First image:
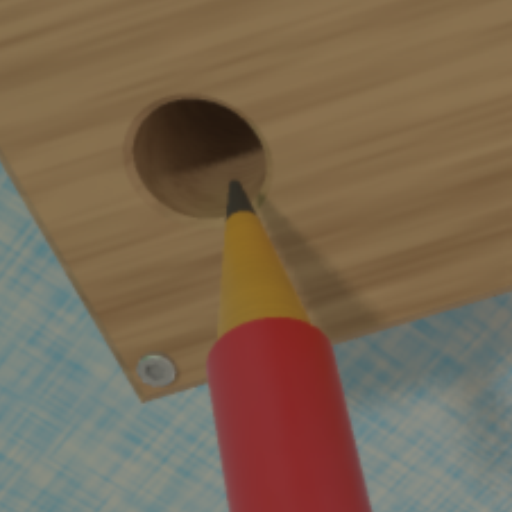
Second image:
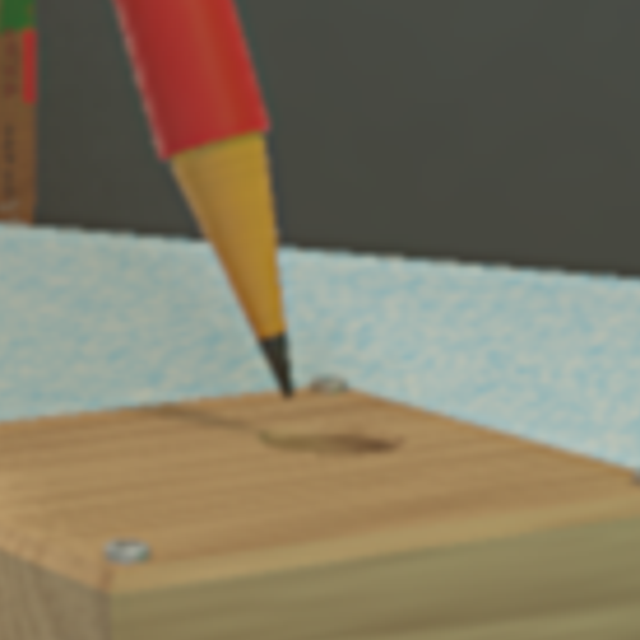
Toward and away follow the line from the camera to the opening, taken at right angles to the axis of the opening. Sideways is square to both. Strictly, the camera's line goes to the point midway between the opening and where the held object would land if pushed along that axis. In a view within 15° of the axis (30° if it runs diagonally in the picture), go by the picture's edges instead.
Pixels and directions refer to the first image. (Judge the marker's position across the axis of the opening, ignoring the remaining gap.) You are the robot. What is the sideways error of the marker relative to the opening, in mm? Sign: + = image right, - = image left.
+4.9 mm
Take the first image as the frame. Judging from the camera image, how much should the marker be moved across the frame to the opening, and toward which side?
4.9 mm toward the left
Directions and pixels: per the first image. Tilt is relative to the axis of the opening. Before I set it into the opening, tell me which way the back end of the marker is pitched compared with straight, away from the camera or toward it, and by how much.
Away from the camera by 8°
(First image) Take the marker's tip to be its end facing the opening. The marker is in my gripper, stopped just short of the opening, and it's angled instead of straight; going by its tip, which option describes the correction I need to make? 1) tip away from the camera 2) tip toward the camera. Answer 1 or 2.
1
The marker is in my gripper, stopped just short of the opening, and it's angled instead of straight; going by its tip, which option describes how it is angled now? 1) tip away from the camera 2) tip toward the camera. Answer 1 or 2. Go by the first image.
2
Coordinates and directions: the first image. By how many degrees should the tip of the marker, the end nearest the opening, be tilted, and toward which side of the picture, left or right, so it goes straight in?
19° to the right
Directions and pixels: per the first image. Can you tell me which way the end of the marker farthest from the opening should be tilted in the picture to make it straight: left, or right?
Left
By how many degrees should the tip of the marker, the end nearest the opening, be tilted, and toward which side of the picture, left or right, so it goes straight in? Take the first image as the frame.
19° to the right
